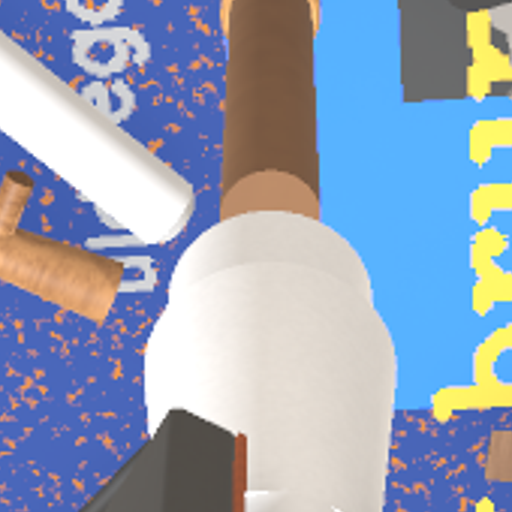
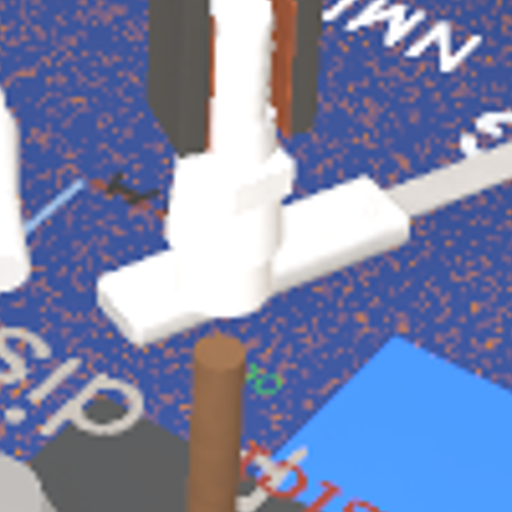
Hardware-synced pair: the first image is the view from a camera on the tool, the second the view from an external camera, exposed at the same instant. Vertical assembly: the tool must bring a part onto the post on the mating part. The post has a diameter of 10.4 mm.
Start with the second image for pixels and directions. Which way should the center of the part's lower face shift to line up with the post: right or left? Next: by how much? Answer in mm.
0.0 mm

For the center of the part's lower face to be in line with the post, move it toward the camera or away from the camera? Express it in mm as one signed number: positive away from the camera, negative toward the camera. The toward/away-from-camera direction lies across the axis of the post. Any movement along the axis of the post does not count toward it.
0.0

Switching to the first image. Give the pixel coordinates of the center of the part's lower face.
(270, 301)

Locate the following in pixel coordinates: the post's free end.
(270, 217)

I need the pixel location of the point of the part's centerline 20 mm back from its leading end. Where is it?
(270, 414)

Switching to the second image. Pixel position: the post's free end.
(219, 351)

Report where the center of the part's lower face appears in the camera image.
(222, 284)

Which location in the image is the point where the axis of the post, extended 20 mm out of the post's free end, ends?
(223, 274)

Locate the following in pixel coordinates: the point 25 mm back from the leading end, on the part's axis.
(227, 184)

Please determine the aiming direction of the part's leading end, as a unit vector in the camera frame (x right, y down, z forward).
[-0.01, 0.84, 0.54]

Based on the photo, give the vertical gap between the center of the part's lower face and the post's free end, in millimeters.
17.5

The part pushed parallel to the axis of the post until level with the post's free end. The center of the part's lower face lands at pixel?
(219, 351)

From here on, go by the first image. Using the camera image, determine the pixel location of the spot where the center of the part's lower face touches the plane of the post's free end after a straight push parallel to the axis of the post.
(270, 217)
